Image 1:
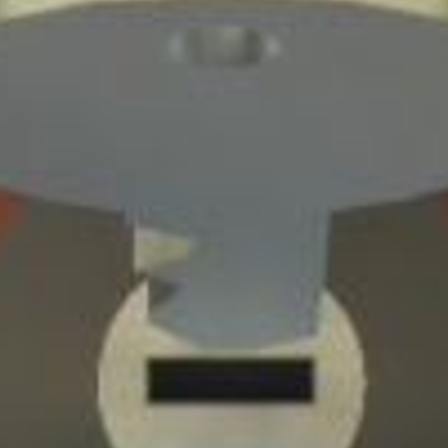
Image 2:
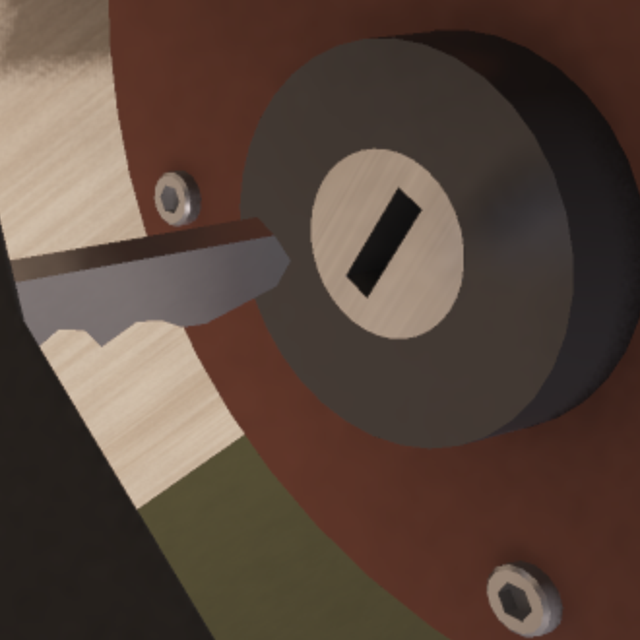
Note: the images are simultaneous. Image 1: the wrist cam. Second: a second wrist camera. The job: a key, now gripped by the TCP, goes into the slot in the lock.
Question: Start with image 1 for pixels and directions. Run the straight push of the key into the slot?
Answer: Yes. It's lined up and straight, so push it straight in.
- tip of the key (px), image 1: (230, 331)
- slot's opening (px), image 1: (231, 380)
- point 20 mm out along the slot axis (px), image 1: (231, 279)
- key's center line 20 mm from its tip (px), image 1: (227, 212)
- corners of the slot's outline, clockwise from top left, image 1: (146, 356), (315, 356), (316, 405), (145, 405)
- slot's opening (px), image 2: (382, 243)
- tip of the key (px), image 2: (275, 264)
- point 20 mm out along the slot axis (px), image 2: (171, 283)
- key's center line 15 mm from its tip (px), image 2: (106, 296)
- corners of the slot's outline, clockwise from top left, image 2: (398, 186), (423, 209), (367, 298), (345, 275)
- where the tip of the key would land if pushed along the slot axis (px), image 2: (382, 244)
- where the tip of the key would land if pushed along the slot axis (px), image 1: (230, 380)
